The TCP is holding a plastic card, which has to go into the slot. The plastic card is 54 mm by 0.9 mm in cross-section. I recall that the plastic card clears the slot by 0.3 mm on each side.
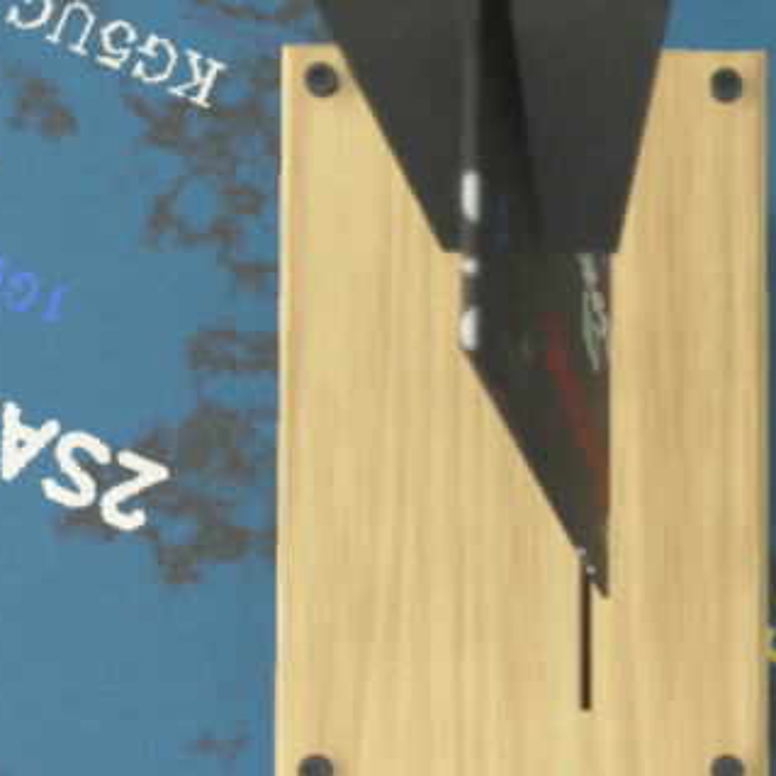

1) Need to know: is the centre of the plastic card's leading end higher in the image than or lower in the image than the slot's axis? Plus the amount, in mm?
higher, 12.1 mm
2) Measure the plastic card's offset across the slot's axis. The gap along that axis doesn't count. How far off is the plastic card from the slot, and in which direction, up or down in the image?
12.1 mm up
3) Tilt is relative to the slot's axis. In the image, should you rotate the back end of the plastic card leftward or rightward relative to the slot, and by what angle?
Rightward, 4°
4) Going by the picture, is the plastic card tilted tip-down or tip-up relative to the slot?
tip-down
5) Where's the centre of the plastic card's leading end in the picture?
(607, 377)
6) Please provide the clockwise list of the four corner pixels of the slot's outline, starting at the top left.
(580, 299), (592, 299), (591, 704), (579, 704)
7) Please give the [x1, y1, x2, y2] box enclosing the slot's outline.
[579, 299, 592, 704]
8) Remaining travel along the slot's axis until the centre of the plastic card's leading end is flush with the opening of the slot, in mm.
Hard to tell from nearly end-on: about 0 to 19 mm. A side view would settle it.
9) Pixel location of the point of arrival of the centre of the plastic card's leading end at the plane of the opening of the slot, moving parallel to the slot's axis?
(611, 408)
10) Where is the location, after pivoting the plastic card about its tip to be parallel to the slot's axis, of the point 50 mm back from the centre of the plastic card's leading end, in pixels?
(590, 235)
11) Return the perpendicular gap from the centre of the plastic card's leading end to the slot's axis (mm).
12.5 mm
